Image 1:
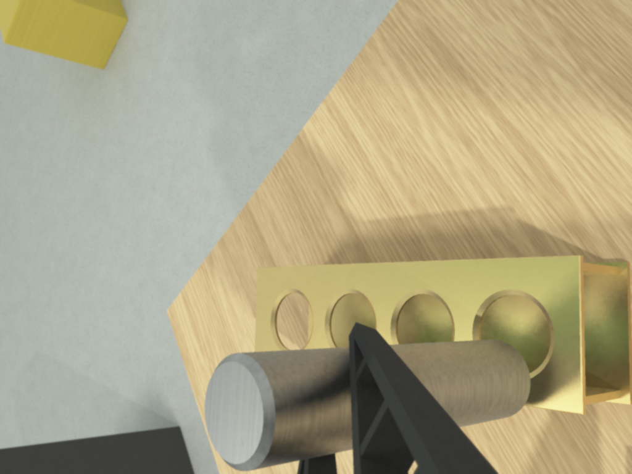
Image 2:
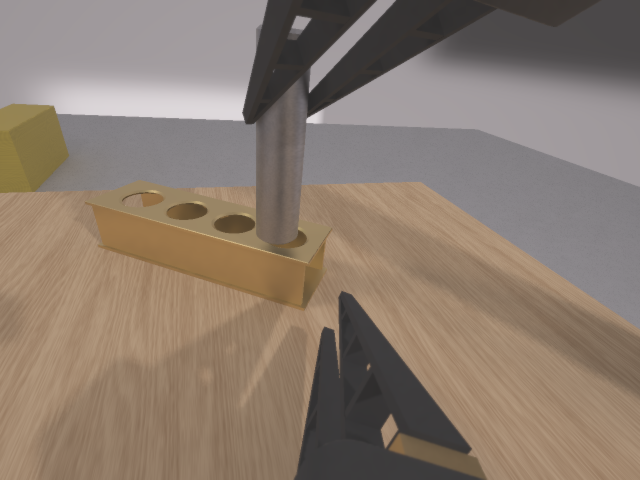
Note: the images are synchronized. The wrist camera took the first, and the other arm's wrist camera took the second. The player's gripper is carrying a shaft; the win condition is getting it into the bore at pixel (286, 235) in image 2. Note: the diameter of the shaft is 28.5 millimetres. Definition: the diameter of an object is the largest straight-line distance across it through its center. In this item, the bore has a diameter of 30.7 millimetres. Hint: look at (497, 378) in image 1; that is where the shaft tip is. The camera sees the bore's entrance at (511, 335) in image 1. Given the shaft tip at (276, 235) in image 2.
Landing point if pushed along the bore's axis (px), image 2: (276, 245)
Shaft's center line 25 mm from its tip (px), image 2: (278, 202)
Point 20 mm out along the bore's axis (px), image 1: (481, 336)
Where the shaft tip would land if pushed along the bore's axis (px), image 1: (509, 376)
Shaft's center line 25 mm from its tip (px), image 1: (458, 383)
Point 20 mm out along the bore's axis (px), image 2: (287, 211)
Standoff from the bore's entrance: 8.4 mm

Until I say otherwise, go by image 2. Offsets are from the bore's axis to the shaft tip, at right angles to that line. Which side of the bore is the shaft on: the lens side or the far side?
the lens side

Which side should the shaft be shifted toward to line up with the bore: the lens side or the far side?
the far side

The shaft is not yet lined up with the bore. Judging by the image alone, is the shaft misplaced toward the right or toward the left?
Toward the left

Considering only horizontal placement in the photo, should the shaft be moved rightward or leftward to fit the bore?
It should be moved rightward.

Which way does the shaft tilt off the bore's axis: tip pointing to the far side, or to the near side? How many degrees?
1° to the far side

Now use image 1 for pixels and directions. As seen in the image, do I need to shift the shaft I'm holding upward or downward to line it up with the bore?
upward

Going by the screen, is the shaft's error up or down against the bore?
The error is down on the screen.
